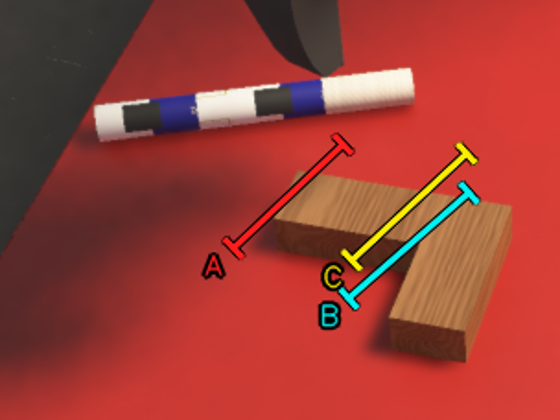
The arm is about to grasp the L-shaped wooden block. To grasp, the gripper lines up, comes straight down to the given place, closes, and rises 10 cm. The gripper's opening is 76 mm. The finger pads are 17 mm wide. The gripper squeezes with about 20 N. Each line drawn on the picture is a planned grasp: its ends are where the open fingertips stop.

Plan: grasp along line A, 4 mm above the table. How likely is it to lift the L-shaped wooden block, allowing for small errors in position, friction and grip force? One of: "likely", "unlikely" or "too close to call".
unlikely
